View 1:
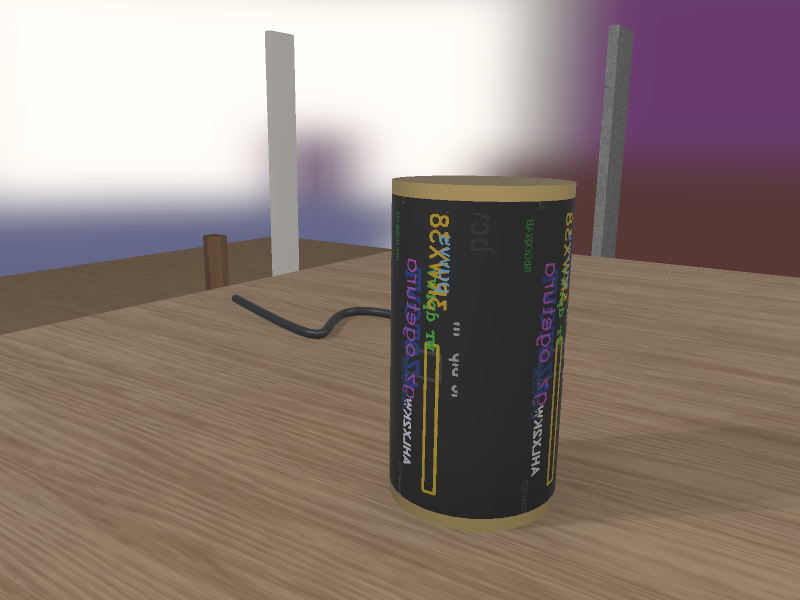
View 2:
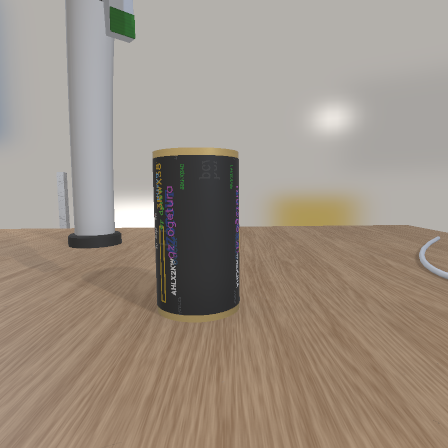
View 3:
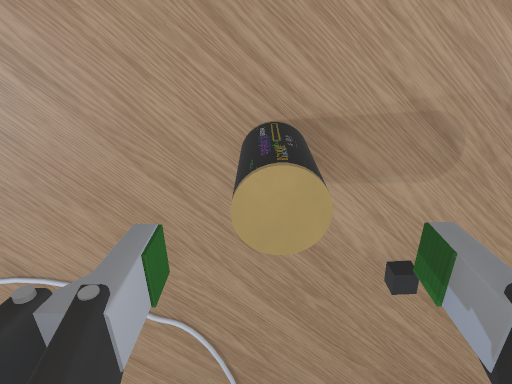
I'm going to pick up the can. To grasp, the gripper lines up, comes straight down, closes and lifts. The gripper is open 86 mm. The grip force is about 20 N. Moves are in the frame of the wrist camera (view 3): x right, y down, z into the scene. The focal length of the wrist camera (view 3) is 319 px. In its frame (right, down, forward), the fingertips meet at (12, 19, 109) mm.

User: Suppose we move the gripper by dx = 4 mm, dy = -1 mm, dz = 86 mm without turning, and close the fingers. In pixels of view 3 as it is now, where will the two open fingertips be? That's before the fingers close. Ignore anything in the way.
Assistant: (212, 221) and (353, 220)

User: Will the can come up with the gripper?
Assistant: No

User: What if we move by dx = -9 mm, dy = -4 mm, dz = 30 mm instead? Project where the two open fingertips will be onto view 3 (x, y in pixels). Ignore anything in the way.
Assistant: (164, 227) and (362, 226)

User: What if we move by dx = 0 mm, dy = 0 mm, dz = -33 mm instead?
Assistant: (128, 272) and (489, 271)

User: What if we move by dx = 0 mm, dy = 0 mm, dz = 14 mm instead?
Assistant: (176, 242) and (399, 240)

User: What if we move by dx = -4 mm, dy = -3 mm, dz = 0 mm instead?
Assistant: (155, 240) and (407, 238)
